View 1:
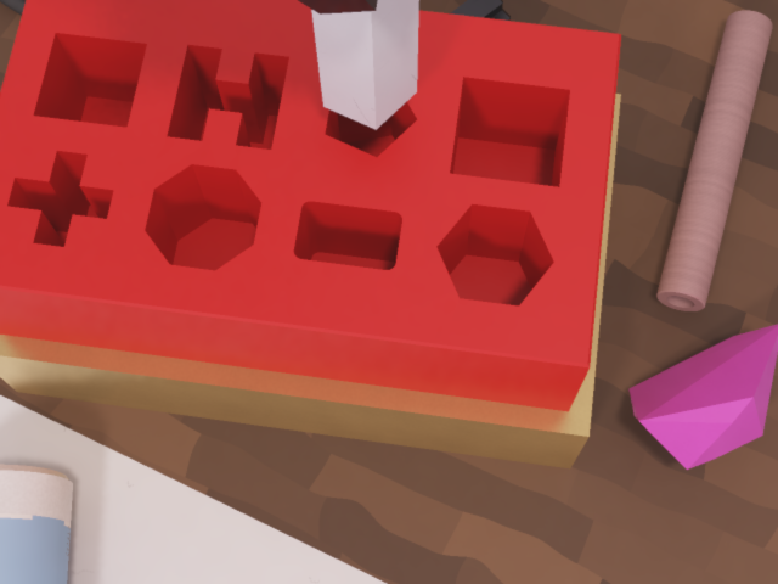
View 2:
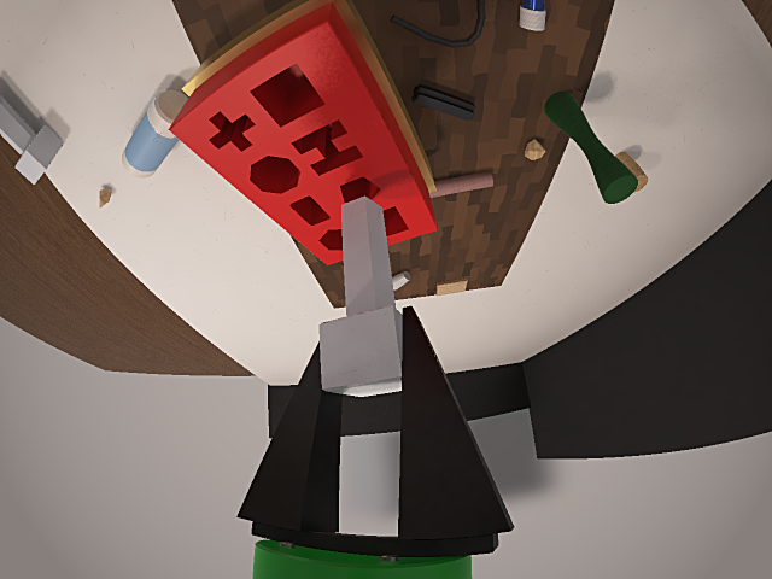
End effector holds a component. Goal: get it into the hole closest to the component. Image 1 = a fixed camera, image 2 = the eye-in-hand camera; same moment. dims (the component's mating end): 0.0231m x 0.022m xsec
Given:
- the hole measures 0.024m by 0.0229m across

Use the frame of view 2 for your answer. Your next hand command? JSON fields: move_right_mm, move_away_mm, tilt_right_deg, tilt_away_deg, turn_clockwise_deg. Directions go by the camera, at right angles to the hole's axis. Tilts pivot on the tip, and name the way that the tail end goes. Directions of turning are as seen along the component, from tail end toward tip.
{"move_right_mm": 0.0, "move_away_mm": -0.2, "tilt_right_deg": 0, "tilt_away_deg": 0, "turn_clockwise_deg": 0}
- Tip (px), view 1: [367, 85]
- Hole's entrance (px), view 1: [368, 113]
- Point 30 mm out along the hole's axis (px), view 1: [365, 53]
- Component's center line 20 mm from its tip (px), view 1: [365, 43]
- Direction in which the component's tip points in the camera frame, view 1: [0.01, 0.34, 0.94]
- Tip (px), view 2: [360, 210]
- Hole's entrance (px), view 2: [359, 191]
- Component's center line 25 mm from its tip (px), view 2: [363, 247]
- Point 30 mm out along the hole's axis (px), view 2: [362, 232]
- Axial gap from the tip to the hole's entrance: 14.6 mm
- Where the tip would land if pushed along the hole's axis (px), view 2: [359, 192]
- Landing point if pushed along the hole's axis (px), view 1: [369, 114]
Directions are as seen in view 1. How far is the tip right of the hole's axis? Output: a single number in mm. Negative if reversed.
+0.2
